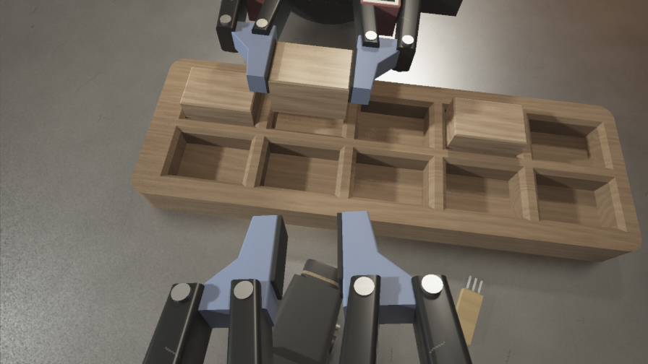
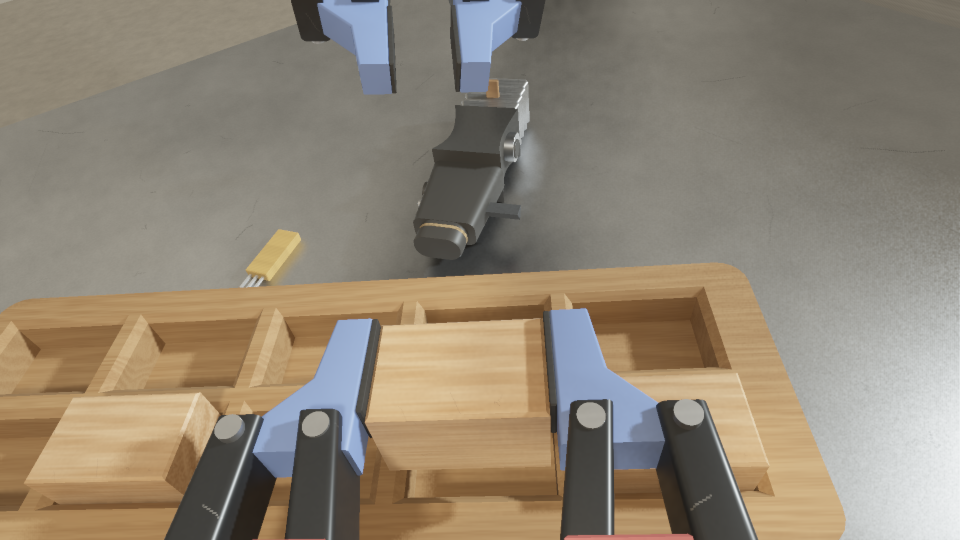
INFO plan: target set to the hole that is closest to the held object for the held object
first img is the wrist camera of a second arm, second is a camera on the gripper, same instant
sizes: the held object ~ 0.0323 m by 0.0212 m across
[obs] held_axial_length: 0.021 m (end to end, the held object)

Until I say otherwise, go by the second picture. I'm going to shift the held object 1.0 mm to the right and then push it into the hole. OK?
Yes. It's already straight, so go ahead.
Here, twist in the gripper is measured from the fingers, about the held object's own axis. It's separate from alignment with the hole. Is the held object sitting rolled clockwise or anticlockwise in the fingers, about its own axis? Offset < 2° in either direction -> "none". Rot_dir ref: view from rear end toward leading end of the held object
none
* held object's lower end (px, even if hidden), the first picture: [311, 96]
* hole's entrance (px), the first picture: [309, 110]
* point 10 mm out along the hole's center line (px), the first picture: [309, 97]
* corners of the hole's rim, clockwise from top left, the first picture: [278, 87], [346, 95], [342, 134], [270, 125]
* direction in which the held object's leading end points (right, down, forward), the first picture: [-0.04, 0.42, 0.91]
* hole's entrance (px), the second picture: [480, 443]
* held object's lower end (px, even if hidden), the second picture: [471, 421]
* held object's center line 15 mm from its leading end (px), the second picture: [462, 384]
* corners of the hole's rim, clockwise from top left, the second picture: [412, 401], [551, 397], [558, 491], [402, 494]
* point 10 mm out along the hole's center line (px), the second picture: [475, 422]
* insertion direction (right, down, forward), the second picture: [0.10, 0.68, 0.73]
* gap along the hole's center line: 10.6 mm
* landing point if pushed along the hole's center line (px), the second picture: [476, 443]
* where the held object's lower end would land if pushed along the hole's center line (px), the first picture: [311, 110]
